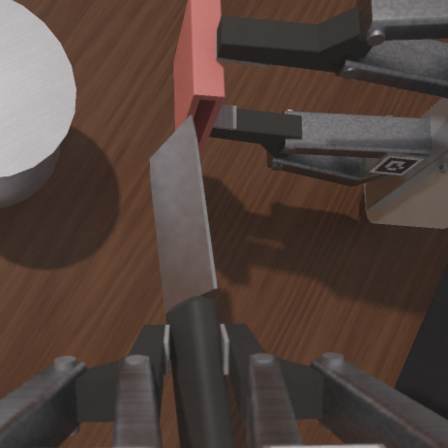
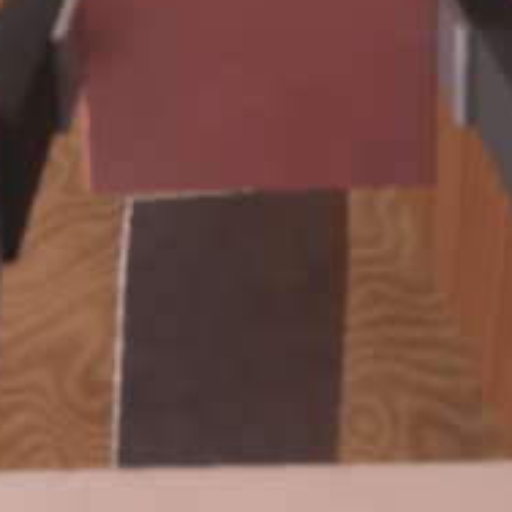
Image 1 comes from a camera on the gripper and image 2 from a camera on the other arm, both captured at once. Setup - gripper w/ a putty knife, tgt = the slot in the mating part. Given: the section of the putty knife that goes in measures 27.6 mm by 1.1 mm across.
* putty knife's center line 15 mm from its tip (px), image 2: [235, 320]
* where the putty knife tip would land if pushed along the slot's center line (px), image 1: [169, 122]
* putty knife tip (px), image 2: [241, 191]
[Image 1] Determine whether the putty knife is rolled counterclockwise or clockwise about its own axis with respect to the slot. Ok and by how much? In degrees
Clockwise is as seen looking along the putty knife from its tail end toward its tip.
clockwise, 21°
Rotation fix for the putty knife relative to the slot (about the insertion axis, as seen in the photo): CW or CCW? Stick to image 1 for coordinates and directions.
CCW
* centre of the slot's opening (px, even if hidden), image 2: [260, 174]
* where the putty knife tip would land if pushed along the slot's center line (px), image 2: [240, 143]
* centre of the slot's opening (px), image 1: [198, 127]
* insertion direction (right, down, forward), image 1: [-0.03, -0.98, 0.21]
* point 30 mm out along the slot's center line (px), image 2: [264, 437]
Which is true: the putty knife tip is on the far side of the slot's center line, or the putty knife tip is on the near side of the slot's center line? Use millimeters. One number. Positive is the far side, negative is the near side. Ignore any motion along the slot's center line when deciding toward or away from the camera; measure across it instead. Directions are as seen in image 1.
-3.6
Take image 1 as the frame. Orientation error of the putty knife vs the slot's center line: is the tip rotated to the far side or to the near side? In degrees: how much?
far side, 3°
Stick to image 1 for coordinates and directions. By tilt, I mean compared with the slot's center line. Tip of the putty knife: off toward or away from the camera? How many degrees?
Away, 3°
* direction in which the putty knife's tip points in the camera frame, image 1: [-0.12, -0.96, 0.26]
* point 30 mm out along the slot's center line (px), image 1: [200, 215]
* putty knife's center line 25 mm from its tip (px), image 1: [178, 211]
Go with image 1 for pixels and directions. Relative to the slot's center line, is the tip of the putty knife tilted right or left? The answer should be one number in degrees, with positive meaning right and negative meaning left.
-5
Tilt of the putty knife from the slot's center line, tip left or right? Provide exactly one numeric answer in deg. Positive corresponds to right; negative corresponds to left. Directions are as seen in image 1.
-5
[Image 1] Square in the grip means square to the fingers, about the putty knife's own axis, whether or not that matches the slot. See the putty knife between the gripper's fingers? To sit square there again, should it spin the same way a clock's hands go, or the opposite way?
It should spin the opposite way to a clock's hands, by 31°.
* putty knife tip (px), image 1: [169, 138]
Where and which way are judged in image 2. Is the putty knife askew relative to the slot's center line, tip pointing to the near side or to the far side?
far side
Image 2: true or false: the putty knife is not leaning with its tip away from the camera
false
